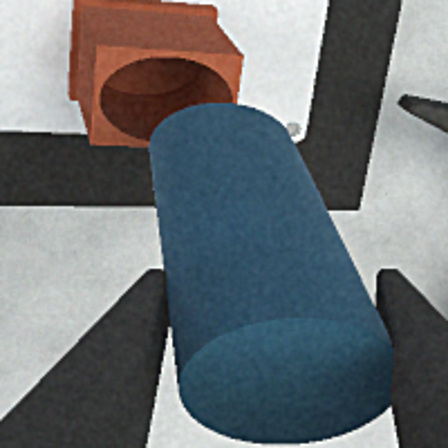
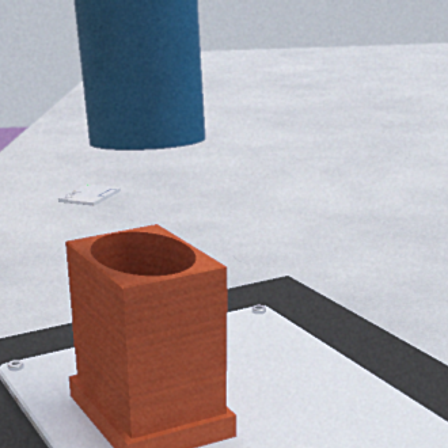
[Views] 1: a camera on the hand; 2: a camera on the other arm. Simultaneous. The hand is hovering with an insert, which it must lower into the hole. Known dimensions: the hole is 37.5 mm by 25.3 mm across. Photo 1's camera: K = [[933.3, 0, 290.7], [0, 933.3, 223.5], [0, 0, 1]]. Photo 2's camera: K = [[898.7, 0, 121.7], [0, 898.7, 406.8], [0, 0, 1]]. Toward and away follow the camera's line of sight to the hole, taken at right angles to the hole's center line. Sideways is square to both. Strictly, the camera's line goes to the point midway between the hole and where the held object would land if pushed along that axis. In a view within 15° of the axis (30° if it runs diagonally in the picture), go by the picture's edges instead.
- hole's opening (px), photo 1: (167, 100)
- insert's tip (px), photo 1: (222, 149)
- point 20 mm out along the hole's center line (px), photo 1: (181, 126)
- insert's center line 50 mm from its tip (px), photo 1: (250, 239)
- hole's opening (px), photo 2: (142, 252)
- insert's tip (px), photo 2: (145, 141)
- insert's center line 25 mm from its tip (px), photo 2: (136, 27)
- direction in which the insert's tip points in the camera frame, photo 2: [0.10, 0.92, 0.39]
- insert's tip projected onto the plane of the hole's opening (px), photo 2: (150, 263)
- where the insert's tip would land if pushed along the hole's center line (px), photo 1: (198, 107)
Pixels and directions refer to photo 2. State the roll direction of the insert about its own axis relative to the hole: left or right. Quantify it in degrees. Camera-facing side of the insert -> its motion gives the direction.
right, 2.0 deg
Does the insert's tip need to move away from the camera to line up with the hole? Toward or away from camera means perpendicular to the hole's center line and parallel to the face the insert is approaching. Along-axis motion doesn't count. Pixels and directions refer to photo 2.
yes
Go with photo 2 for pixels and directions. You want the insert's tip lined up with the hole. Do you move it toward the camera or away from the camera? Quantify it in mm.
away, 8.8 mm
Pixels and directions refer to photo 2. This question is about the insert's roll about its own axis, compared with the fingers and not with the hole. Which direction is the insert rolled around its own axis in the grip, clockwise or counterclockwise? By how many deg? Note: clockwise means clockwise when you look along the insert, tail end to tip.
clockwise, 6.5 deg
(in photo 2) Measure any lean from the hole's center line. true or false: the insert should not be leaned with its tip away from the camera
false
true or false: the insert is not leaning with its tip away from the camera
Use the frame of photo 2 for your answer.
true
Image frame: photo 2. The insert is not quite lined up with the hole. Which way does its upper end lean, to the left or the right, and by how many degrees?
To the left, 2.5°
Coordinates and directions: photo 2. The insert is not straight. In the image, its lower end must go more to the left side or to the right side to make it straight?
left
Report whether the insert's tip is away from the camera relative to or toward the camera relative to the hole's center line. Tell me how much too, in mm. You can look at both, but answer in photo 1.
away, 6.2 mm
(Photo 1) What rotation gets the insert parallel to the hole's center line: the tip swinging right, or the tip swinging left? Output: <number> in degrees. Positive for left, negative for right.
5.3
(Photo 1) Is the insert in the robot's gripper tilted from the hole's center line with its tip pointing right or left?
right
